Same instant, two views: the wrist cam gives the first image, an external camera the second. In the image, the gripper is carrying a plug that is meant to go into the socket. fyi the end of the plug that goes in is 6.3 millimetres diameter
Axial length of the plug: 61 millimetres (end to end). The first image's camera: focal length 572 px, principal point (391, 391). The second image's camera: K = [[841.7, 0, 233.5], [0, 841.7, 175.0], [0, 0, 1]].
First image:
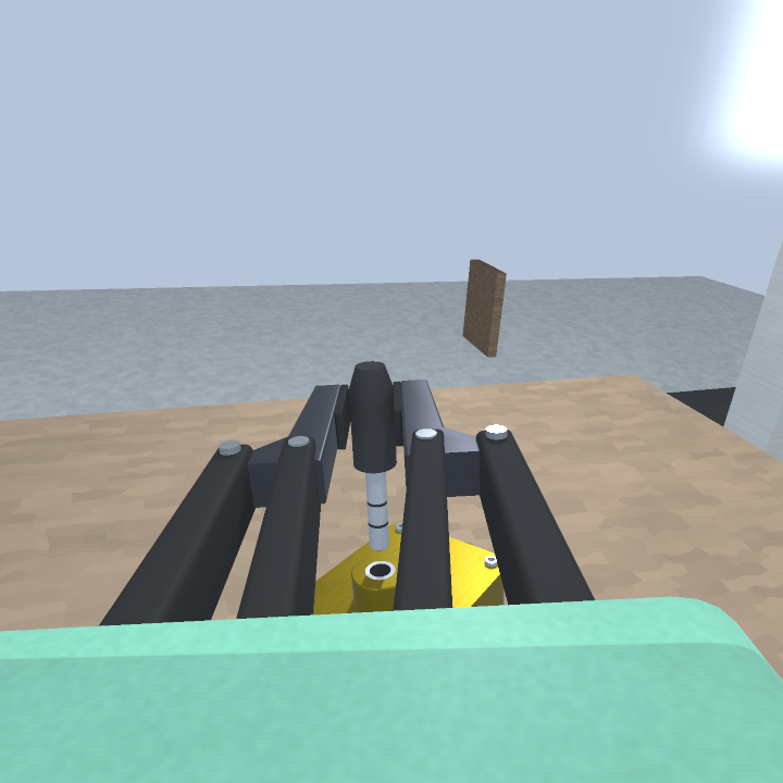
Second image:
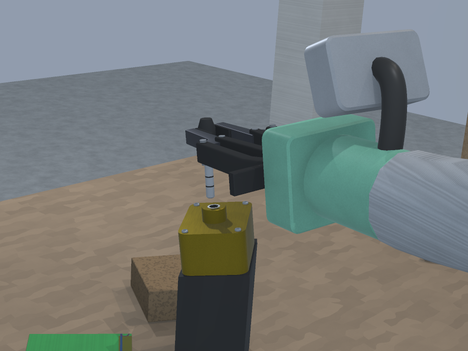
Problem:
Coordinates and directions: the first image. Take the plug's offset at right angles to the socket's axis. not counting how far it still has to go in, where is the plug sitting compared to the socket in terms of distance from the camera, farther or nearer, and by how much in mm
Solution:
farther, 4 mm
